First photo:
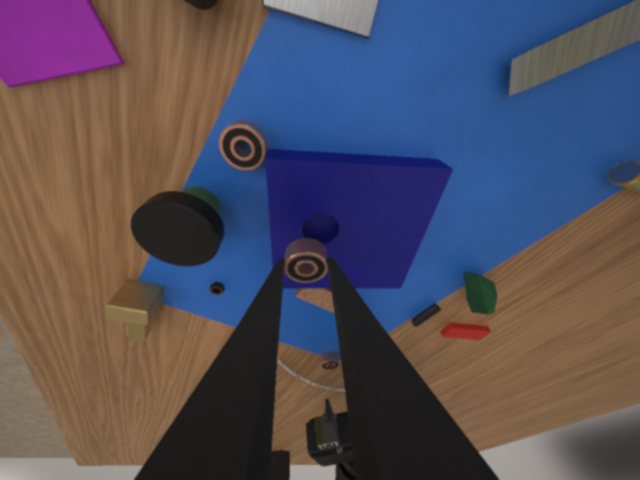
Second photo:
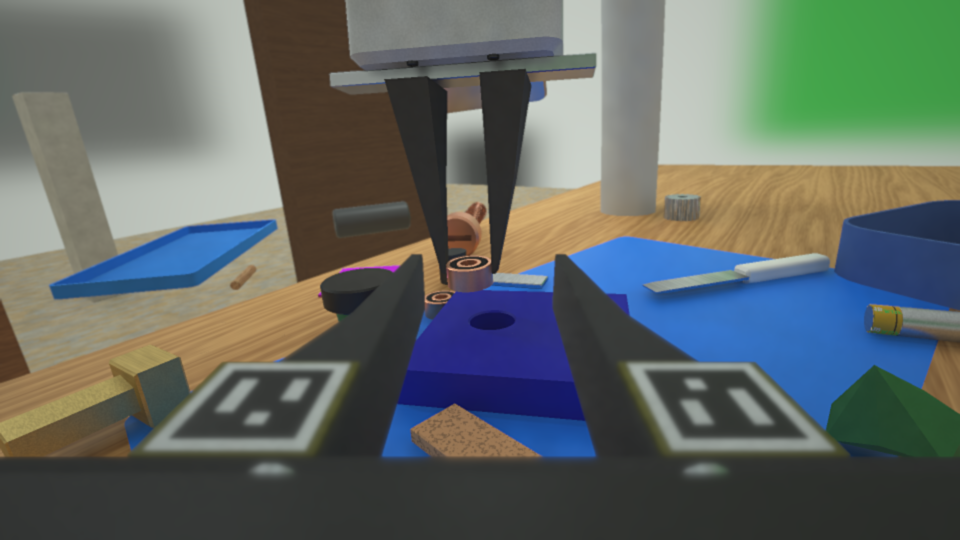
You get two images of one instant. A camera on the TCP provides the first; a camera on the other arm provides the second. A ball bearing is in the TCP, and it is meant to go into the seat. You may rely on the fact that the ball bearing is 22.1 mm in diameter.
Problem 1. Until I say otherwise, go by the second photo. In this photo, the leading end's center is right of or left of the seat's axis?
Left

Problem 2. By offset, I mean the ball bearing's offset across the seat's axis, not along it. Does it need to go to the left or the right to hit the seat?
right

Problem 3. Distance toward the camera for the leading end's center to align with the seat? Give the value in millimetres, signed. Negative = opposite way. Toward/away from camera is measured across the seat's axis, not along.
0.5

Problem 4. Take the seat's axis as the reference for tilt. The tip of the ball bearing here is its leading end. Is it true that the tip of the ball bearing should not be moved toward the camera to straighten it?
No
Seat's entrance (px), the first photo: (320, 230)
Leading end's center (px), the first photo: (306, 254)
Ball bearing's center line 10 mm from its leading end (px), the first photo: (306, 267)
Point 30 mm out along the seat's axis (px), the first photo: (325, 265)
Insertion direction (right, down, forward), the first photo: [-0.07, -0.61, 0.79]
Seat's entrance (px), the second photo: (492, 319)
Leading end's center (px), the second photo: (470, 283)
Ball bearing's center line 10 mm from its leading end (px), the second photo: (468, 264)
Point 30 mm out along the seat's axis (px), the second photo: (488, 262)
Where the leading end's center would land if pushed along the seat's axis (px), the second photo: (473, 320)
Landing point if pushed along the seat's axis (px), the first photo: (305, 232)

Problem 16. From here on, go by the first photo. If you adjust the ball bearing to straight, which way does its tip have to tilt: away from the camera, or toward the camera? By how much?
Away from the camera, 2 degrees

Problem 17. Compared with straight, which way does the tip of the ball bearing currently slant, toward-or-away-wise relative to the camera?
Toward the camera
